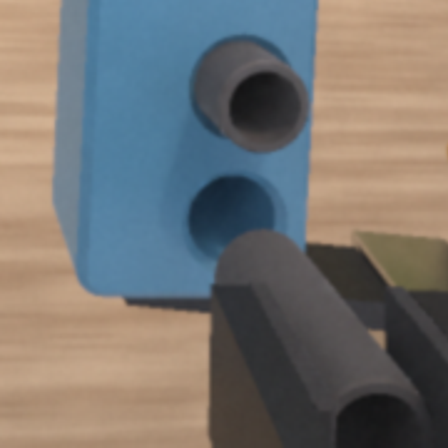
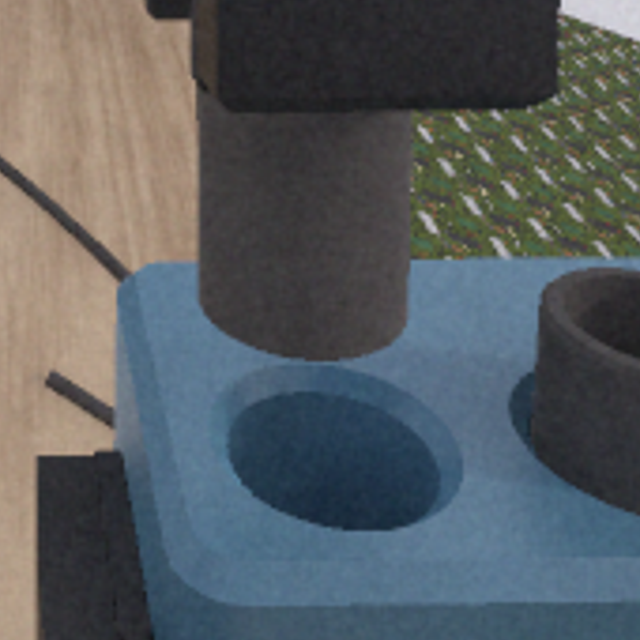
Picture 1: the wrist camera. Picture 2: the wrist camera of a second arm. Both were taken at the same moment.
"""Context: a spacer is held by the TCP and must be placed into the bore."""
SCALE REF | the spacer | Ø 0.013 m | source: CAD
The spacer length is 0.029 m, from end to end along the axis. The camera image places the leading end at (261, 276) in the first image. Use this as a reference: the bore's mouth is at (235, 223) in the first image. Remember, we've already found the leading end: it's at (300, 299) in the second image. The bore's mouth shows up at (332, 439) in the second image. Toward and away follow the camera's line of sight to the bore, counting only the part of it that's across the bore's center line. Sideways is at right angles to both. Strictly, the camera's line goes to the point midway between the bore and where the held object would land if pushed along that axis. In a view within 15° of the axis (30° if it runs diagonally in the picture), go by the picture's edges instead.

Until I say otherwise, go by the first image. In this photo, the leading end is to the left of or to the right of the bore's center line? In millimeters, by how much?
left, 1.5 mm
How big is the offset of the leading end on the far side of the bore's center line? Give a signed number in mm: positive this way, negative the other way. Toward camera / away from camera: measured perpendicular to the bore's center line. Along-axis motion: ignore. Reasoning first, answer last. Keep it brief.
The first image: leading end at (261, 276), bore at (235, 223)
The second image: leading end at (300, 299), bore at (332, 439)
Let g be the gap along the axis, d the offset away from the first image's camera, and s the offset to the right in the first image
s ≈ -1.5 mm
In the first image it looks 6.8 mm out along the axis: 0.54 g + 0.84 d + 0.01 s = 6.8
In the second image it looks 7.5 mm out along the axis: 0.82 g - 0.48 d - 0.32 s = 7.5
Solving: g = 9.7 mm, d = 1.9 mm
Answer: 1.9
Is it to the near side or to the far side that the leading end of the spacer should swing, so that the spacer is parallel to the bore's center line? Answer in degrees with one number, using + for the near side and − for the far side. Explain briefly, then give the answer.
Leading end at (261, 276)
20 mm back along its center line: (333, 379)
If it were straight, that would be at (334, 375)
The difference has a component of 2.6 px to the far side
At about 8.52 px/mm, that's 2.6 / 8.52 = 0.3 mm
Its back end leans asin(0.3 / 20) = 1° that way, so its leading end points to the near side
Answer: -1
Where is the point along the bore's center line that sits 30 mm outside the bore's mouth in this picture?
(336, 356)
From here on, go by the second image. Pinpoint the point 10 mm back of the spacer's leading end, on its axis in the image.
(302, 148)
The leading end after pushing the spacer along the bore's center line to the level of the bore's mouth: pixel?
(295, 439)
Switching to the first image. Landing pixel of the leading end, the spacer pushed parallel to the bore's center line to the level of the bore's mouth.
(234, 239)
